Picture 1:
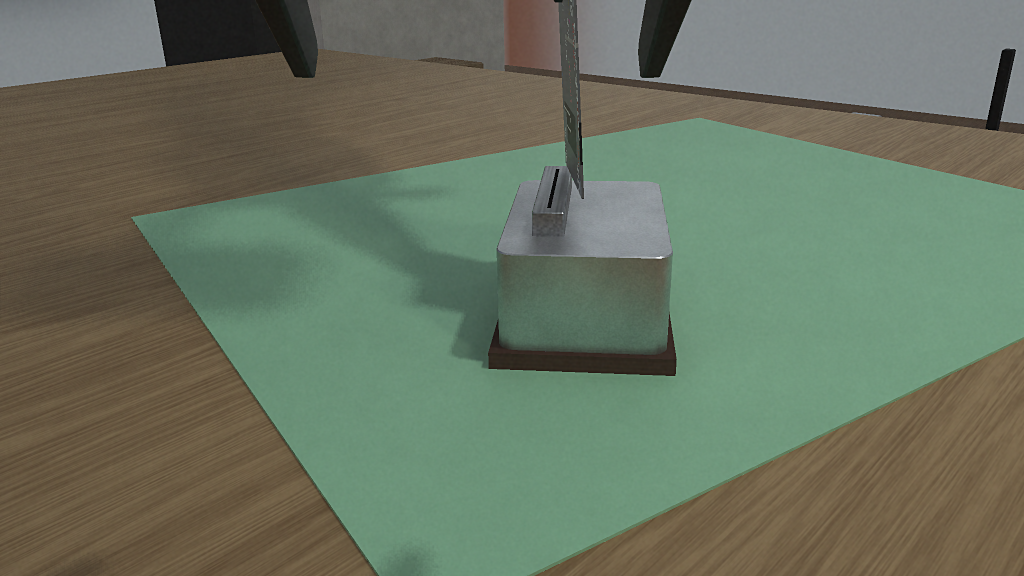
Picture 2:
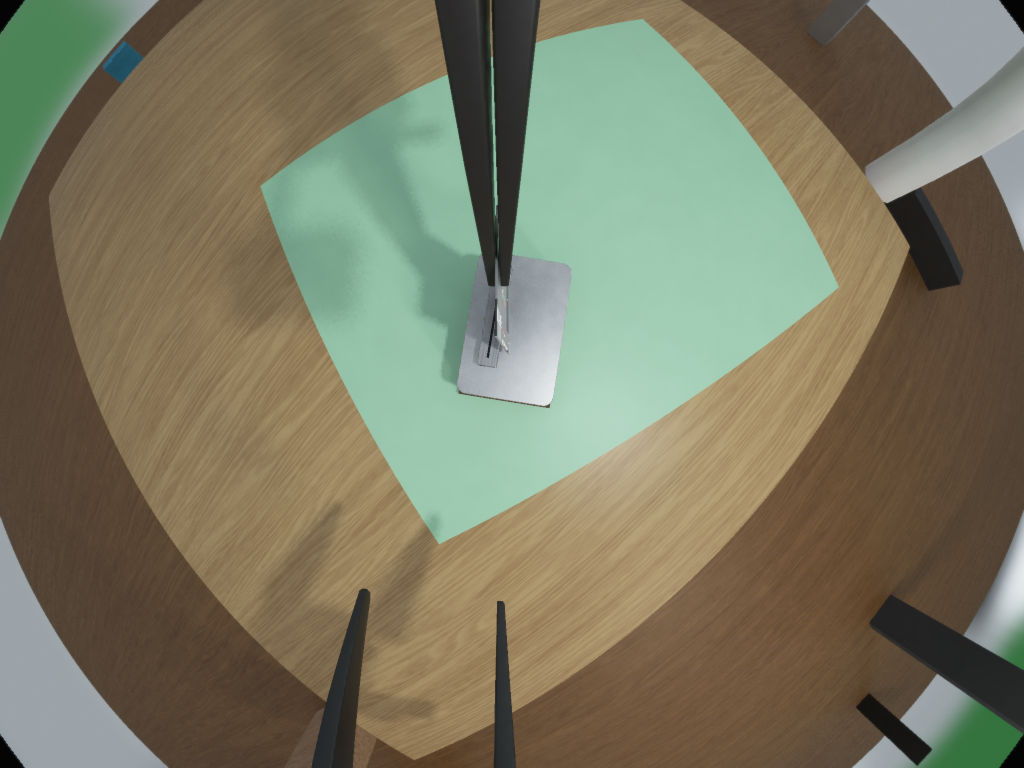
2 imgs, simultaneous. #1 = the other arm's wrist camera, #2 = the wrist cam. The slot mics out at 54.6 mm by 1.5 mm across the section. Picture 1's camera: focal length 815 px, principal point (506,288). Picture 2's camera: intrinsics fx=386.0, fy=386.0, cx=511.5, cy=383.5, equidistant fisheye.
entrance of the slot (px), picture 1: (553,187)
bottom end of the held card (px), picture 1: (574,180)
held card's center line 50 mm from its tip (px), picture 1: (568,50)
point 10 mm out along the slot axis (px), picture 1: (553,162)
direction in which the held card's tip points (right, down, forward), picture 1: [0.07, 0.92, 0.38]
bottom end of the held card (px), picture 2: (508,310)
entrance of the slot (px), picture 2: (494,313)
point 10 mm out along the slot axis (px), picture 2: (494,310)
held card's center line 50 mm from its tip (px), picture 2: (502,289)
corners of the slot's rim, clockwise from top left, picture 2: (500,272), (503,272), (489,356), (486,356)
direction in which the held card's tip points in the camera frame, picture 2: [0.05, 0.01, 1.00]
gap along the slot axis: 2.0 mm
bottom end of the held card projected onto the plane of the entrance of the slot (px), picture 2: (508,310)
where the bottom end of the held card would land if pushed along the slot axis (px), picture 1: (574,185)

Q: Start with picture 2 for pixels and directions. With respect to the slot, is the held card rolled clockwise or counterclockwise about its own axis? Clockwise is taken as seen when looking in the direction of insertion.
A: counterclockwise

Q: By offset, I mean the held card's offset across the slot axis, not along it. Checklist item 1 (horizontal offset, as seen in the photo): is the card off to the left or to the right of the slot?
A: Right

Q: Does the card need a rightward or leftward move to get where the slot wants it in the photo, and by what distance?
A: Leftward, 8.4 mm

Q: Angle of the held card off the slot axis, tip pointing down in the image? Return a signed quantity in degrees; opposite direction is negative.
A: 1

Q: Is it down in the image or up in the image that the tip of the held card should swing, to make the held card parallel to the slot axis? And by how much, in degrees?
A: up, 1 degree

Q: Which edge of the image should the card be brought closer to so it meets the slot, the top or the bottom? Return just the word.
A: bottom

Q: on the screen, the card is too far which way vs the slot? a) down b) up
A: b

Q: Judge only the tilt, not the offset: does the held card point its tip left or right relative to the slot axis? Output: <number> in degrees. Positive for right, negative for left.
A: 3

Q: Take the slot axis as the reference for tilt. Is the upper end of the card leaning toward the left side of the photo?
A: Yes

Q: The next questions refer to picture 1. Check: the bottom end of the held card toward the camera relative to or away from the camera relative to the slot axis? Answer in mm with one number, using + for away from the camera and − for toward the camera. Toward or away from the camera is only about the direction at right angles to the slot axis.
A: 2.7

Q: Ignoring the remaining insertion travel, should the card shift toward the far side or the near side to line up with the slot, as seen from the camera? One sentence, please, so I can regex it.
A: It should shift toward the near side.

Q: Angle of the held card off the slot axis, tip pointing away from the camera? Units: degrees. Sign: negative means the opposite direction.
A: -1
